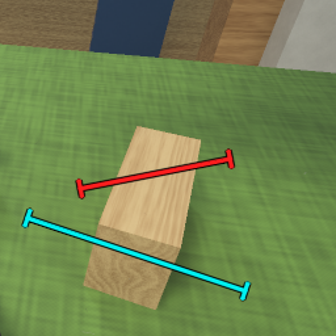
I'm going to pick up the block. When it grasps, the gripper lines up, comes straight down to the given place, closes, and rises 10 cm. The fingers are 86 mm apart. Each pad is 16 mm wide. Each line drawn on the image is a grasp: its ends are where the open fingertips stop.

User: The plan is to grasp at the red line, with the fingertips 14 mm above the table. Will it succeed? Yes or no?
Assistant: No
